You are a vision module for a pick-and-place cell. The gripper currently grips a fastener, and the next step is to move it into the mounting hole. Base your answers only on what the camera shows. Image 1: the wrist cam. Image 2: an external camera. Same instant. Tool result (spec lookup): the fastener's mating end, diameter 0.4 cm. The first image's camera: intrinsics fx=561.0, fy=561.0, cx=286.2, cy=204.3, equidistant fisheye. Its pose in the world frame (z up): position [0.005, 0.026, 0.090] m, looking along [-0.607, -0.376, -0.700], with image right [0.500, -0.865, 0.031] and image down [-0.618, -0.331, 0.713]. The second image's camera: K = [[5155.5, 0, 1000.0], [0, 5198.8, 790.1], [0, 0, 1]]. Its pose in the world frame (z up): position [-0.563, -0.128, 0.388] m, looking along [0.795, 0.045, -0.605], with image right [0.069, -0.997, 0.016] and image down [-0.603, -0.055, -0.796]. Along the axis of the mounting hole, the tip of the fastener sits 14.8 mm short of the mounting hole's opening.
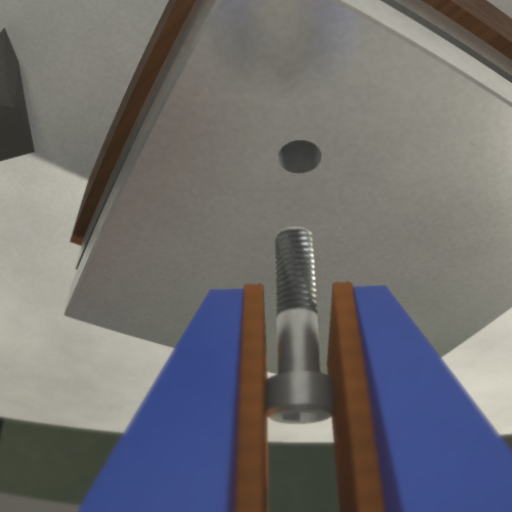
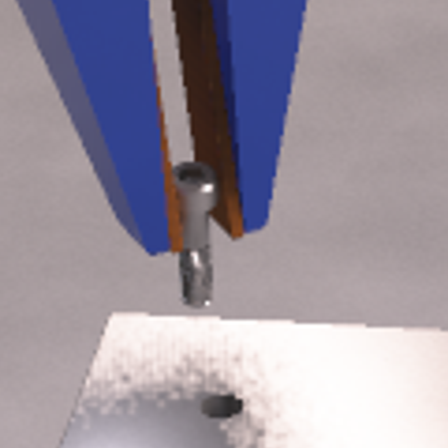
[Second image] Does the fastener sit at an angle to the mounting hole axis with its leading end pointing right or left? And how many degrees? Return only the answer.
2 degrees left

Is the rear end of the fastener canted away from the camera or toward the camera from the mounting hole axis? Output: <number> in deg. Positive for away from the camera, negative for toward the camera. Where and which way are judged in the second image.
-8

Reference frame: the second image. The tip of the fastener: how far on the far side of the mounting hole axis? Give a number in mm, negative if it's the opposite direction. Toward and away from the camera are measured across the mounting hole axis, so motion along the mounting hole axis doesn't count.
1.5

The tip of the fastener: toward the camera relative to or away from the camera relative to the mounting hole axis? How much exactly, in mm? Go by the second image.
1.5 mm away
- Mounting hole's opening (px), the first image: (299, 157)
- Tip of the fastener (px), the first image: (294, 236)
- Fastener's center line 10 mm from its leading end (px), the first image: (297, 325)
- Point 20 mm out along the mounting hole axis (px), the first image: (309, 287)
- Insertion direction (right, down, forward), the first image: [-0.03, -0.71, 0.70]
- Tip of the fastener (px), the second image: (197, 298)
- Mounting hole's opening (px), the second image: (221, 406)
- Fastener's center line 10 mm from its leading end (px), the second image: (194, 234)
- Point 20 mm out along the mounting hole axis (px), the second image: (209, 267)
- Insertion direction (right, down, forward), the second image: [-0.02, 0.80, 0.61]
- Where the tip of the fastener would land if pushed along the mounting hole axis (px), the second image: (206, 400)
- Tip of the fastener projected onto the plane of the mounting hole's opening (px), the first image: (289, 145)

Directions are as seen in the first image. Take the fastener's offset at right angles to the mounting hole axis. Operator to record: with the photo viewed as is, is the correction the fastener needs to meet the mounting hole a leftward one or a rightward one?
Rightward

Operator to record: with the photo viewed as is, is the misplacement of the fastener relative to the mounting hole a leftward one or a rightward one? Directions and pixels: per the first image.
Leftward
